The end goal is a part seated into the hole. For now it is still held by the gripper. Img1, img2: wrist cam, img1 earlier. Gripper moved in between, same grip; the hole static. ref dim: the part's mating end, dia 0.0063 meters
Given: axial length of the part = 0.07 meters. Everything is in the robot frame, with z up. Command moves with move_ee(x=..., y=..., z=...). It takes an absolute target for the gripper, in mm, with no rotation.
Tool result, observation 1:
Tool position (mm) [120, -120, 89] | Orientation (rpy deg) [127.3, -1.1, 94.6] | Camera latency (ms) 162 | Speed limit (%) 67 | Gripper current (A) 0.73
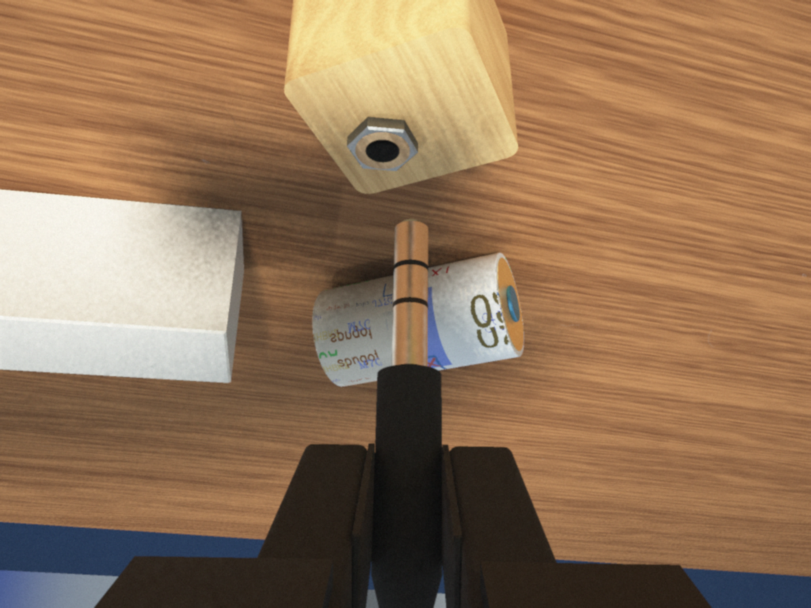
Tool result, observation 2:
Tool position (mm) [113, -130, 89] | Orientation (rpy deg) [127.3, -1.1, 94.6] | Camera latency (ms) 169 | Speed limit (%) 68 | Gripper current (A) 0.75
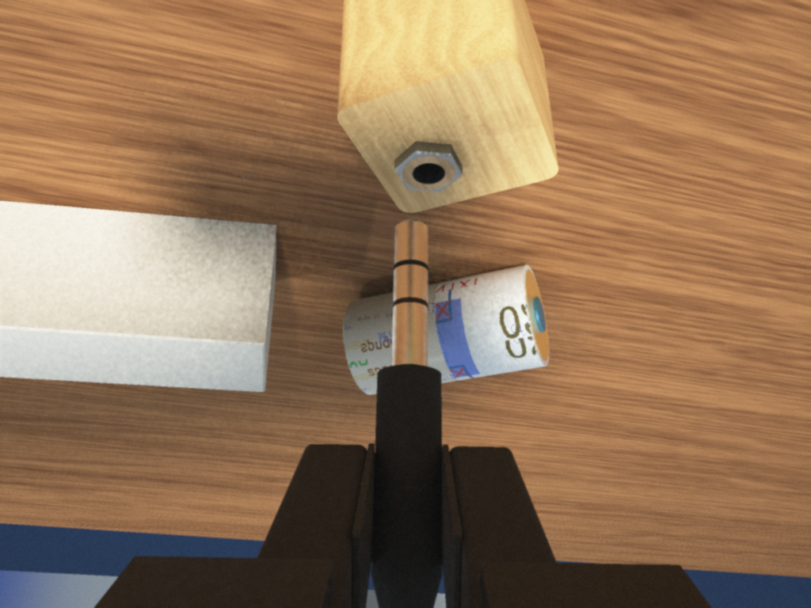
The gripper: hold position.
move_ee(x=113, y=-130, z=89)
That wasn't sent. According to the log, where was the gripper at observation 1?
[120, -120, 89]
